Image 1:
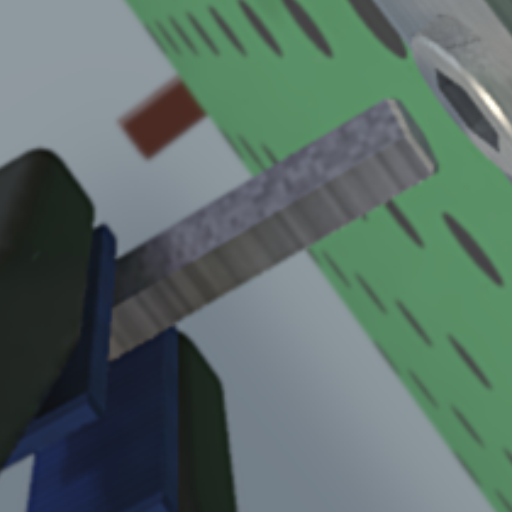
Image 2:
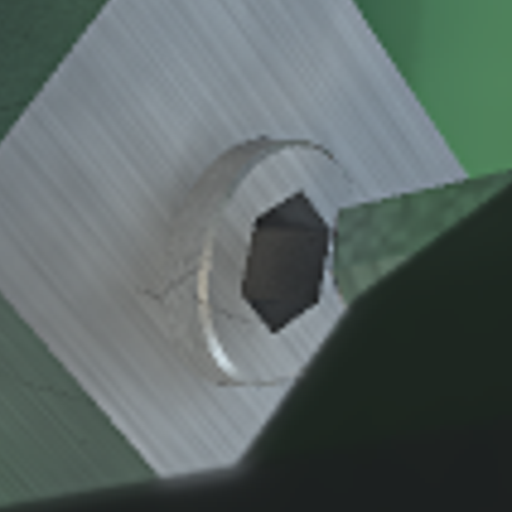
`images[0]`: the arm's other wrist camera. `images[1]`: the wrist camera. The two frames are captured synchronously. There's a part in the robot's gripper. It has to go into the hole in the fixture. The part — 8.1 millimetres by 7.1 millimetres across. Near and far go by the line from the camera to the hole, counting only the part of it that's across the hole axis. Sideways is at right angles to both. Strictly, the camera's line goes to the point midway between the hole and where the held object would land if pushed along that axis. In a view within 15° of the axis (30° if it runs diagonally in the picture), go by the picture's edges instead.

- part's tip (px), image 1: (417, 132)
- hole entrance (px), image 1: (467, 109)
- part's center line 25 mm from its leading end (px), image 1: (171, 276)
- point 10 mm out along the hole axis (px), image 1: (374, 182)
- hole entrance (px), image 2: (287, 261)
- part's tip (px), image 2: (353, 264)
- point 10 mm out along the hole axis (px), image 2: (412, 266)
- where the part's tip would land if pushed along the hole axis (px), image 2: (299, 262)
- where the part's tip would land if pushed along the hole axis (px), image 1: (458, 100)
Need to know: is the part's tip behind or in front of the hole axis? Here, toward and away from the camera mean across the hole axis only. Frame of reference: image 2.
behind
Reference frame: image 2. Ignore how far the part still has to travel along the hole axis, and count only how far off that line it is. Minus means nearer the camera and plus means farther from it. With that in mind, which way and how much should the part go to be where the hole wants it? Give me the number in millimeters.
-1.1 mm
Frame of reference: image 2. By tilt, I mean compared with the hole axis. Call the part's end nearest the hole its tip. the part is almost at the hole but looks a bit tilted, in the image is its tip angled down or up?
its tip is angled down.
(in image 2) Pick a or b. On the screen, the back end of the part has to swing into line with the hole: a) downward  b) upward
a
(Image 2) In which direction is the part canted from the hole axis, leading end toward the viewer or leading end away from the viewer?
toward
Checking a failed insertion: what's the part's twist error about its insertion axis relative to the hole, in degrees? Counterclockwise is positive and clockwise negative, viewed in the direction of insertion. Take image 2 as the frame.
-17°
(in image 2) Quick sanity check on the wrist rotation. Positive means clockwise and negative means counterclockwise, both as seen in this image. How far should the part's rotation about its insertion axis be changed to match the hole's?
-17°
